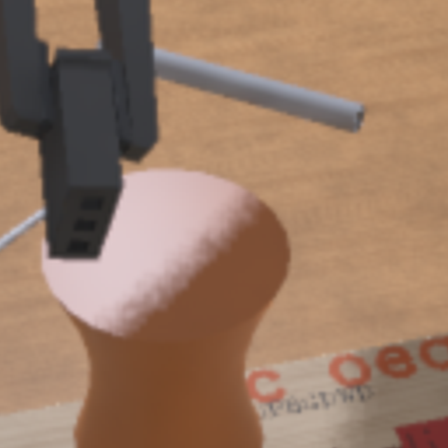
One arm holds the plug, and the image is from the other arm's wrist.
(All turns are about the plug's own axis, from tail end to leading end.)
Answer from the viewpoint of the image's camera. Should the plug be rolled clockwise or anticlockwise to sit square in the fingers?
Clockwise
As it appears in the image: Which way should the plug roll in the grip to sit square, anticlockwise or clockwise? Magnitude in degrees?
17 deg clockwise
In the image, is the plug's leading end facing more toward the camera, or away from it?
Toward
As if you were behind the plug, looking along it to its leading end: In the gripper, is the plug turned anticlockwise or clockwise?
Clockwise
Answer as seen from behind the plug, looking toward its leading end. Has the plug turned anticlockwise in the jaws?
No
